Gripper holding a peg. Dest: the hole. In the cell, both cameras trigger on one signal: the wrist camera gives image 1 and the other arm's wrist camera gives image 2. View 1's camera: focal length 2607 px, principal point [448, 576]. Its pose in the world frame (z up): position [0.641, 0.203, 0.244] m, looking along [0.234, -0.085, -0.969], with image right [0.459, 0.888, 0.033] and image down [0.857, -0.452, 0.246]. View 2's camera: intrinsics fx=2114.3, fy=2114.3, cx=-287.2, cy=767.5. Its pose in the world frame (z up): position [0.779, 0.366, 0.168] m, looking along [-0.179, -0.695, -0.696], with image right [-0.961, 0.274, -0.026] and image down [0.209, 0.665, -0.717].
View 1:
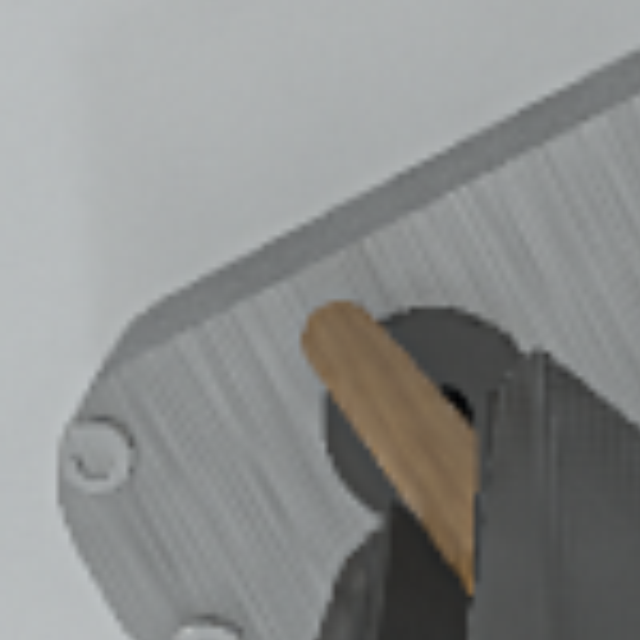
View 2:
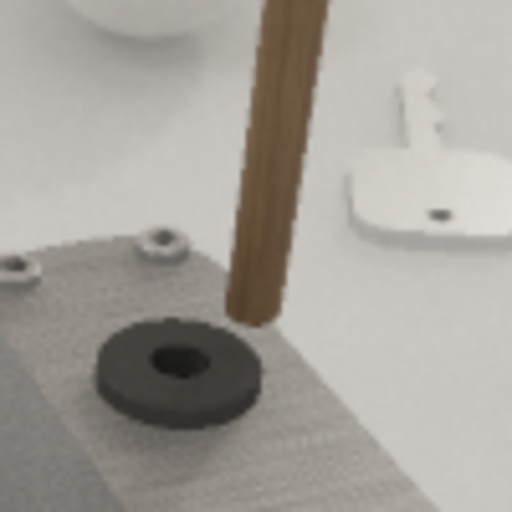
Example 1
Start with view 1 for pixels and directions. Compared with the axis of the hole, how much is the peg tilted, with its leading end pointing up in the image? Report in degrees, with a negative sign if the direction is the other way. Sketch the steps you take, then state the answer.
Leading end at [339, 338]
50 mm back along its center line: [464, 496]
If it were straight, that would be at [333, 469]
The difference has a component of 29.9 px down in the image
At about 16.19 px/mm, that's 29.9 / 16.19 = 1.8 mm
Its tail end leans asin(1.8 / 50) = 2° that way, so its leading end points up in the image
So: 2
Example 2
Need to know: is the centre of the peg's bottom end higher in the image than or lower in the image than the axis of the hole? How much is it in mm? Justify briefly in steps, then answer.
Leading end at [339, 338], hole at [433, 422]
Gap along the axis ≈ 2.4 mm
Pushed straight in, it lands at [339, 333]
Its miss has a component of 89.9 px up in the image
Scale that way ≈ 12.35 px/mm
Offset = 89.9 / 12.35 = 7.3 mm
So: higher, 7.3 mm
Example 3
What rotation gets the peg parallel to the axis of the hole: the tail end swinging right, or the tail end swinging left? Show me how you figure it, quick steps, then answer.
Leading end at [339, 338]
50 mm back along its center line: [464, 496]
If it were straight, that would be at [333, 469]
The difference has a component of 131.0 px right
At about 16.56 px/mm, that's 131.0 / 16.56 = 7.9 mm
Its tail end leans asin(7.9 / 50) = 9° that way, so its leading end points left
So: left
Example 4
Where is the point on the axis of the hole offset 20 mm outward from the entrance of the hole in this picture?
[441, 474]
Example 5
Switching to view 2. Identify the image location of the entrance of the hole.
[179, 361]
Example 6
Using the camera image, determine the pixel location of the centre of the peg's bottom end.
[252, 310]
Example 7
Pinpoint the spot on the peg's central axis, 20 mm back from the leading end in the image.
[273, 160]
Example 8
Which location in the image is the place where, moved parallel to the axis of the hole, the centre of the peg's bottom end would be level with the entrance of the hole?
[249, 329]
